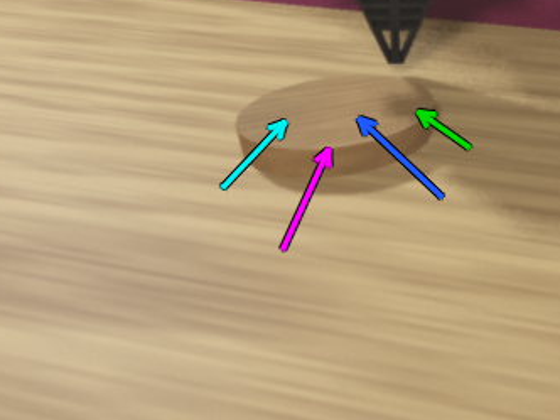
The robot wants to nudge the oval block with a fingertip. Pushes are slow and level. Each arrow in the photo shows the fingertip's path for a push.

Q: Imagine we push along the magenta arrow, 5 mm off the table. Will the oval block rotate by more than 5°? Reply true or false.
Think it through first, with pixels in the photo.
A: The push goes from (283, 248) to (328, 150).
In the photo, it goes mostly up.
The center of mass is at (338, 123). Projected to the push's height, it's at (338, 128).
The push's line passes through the center of mass.
Pushing up, through the center of mass, slides it with almost no turn.
Answer: false
